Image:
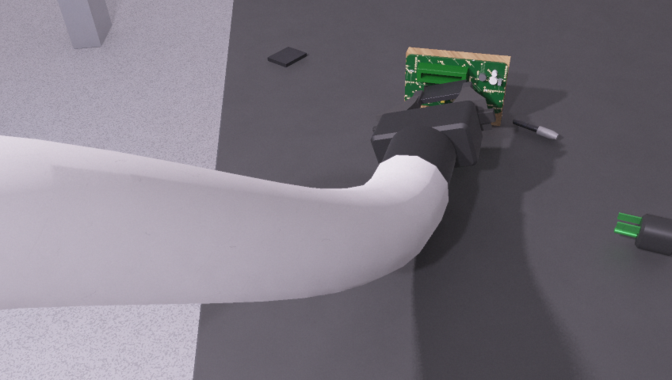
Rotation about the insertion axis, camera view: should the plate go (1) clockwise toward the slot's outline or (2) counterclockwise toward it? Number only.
1

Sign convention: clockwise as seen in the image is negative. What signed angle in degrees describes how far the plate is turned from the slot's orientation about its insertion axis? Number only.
17.7

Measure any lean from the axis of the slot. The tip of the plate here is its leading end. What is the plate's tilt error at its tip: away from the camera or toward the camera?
The tip is off by 4.2° away from the camera.

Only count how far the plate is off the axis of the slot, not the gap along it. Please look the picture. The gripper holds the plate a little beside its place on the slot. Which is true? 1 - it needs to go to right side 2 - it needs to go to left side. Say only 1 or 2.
2

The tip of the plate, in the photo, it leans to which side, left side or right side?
right

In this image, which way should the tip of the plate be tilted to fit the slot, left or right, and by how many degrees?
Left, 2.9 degrees

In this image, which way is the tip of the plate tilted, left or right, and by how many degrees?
Right, 2.9 degrees
